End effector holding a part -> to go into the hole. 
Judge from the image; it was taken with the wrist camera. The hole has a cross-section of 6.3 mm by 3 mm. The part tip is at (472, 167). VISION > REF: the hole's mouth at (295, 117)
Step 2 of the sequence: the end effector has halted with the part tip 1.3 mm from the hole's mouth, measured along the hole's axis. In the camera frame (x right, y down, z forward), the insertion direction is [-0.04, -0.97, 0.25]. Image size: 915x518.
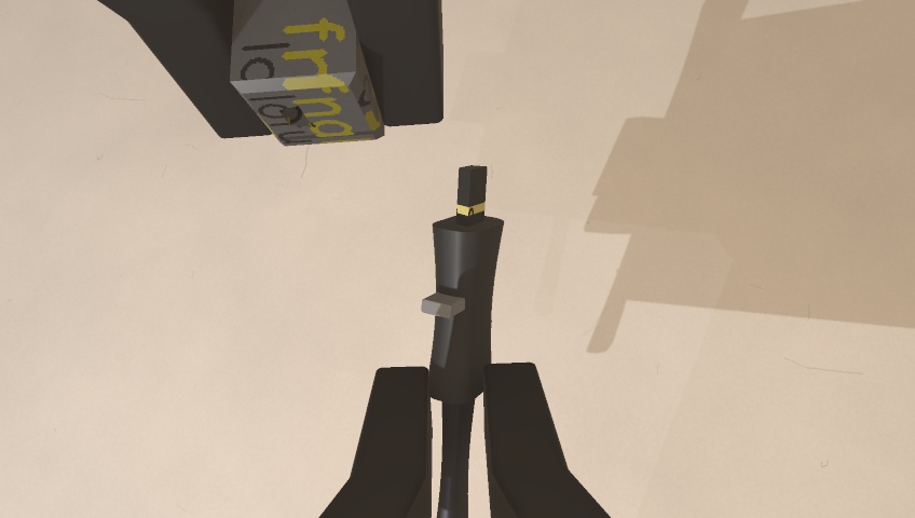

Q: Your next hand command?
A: Tilt the part's rear end 31° towards the camera, pivoting on its tip. Turn it 24° clockwise, as seen from its rear end. Move the part 26.0 mm left and 14.2 mm towards the camera. Then slide it straight in.
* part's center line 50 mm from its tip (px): (456, 443)
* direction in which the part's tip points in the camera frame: [0.05, -0.96, -0.27]
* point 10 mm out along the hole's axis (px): (293, 185)
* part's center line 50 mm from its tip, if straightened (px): (486, 495)
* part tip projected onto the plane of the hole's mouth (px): (471, 159)
